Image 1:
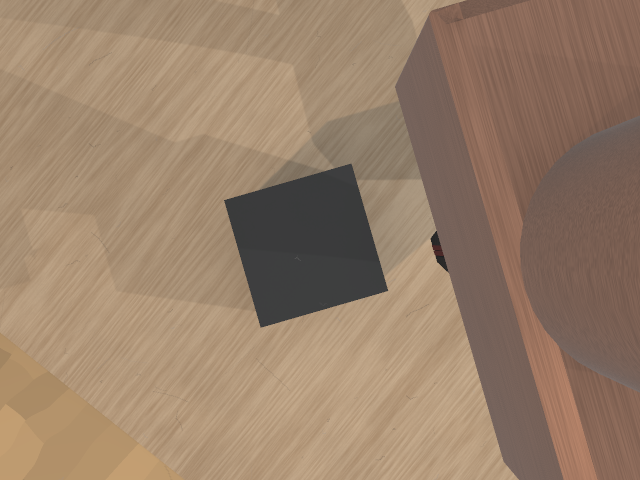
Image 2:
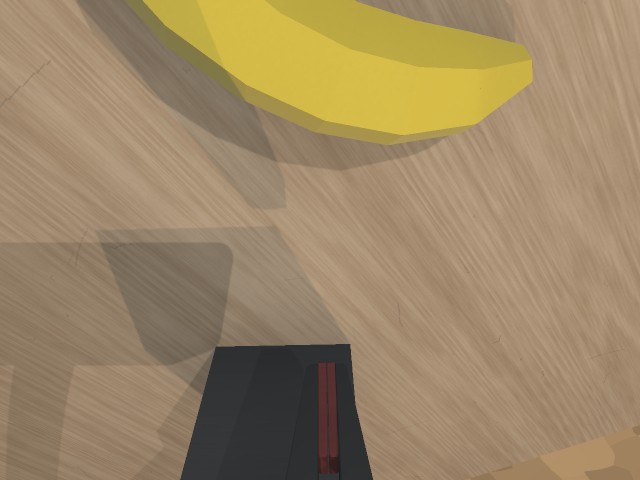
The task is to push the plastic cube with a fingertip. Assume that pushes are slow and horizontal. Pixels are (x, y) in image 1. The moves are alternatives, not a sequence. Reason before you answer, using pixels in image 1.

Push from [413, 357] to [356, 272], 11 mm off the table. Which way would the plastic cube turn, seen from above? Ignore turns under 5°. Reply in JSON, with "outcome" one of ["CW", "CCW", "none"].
Center of mass: [307, 245]
Looking along the push, its line passes 12 mm right of the center of mass.
Pushing on the right turns it counterclockwise.
Answer: {"outcome": "CCW"}

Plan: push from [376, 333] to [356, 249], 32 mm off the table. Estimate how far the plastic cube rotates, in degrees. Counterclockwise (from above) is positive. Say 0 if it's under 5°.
Center of mass: [307, 245]
Looking along the push, its line passes 21 mm right of the center of mass.
Pushing on the right turns it counterclockwise.
Answer: 27

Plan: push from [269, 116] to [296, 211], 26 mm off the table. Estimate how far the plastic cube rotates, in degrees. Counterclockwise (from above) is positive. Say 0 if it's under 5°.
Center of mass: [307, 245]
The line of the push goes through the center of mass.
That leaves almost no lever to turn it.
Answer: 0

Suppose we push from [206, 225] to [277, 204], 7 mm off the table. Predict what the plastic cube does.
Center of mass: [307, 245]
Looking along the push, its line passes 23 mm left of the center of mass.
Pushing on the left turns it clockwise.
Answer: It slides, and turns clockwise by about 20° (seen from above).

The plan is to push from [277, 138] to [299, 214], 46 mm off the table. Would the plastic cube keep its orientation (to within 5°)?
Center of mass: [307, 245]
Looking along the push, its line passes 1 mm left of the center of mass.
That leaves almost no lever to turn it.
Answer: Yes.

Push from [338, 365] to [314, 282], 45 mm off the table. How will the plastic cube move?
Center of mass: [307, 245]
Looking along the push, its line passes 1 mm left of the center of mass.
That leaves almost no lever to turn it.
Answer: It slides along with almost no turn.

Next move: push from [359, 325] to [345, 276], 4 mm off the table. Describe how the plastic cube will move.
Center of mass: [307, 245]
Looking along the push, its line passes 13 mm right of the center of mass.
Pushing on the right turns it counterclockwise.
Answer: It slides, and turns counterclockwise by about 10° (seen from above).

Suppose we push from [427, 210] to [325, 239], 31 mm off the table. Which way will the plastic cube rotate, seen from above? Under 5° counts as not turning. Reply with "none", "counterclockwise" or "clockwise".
Center of mass: [307, 245]
The line of the push goes through the center of mass.
That leaves almost no lever to turn it.
Answer: none
